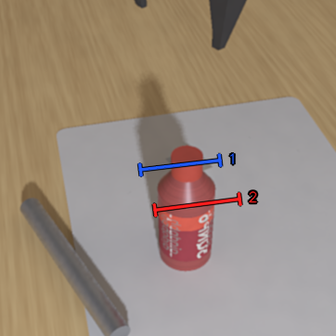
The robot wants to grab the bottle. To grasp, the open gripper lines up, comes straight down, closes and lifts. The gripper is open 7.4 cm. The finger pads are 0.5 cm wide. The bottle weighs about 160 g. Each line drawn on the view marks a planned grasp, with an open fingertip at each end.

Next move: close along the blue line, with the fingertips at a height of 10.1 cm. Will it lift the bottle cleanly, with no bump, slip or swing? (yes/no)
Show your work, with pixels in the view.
Open fingertips: (140, 169) and (219, 160)
Way in: clear.
The fingers overlap it by 0.2 cm from their tips.
They meet a corner or a slope.
That's too steep for friction to hold.
Answer: no
